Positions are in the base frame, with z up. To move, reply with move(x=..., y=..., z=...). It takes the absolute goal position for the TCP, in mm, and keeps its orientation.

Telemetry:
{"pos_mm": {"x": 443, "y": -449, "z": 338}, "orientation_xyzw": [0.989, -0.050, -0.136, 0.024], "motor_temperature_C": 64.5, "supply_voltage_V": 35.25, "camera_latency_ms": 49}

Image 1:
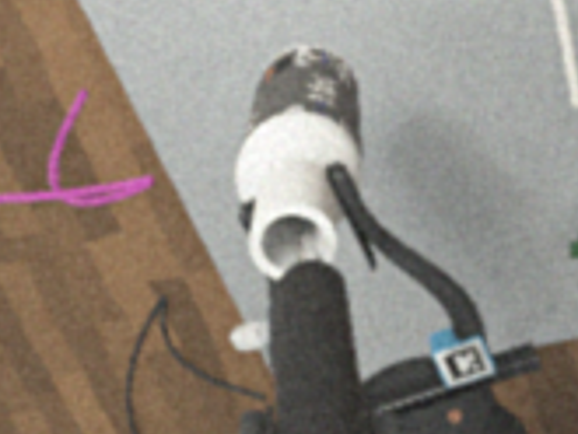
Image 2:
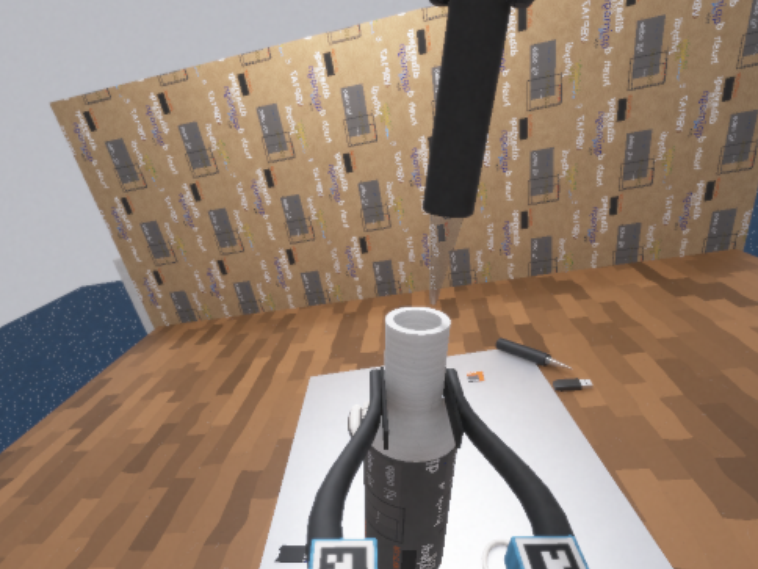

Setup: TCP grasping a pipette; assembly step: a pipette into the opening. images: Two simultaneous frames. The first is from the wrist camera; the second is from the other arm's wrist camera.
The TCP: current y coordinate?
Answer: -449 mm
